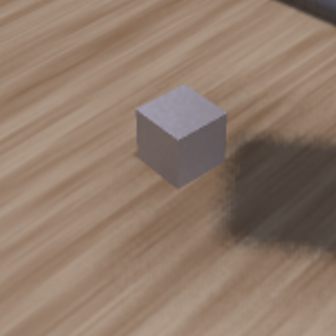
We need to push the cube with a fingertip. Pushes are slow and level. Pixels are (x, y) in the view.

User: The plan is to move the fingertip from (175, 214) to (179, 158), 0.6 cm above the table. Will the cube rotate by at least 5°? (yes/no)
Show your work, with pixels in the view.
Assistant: In the view, it goes mostly up.
The center of mass is at (181, 136). Projected to the push's height, it's at (181, 147).
The push's line passes through the center of mass.
Pushing up, through the center of mass, slides it with almost no turn.
Answer: no
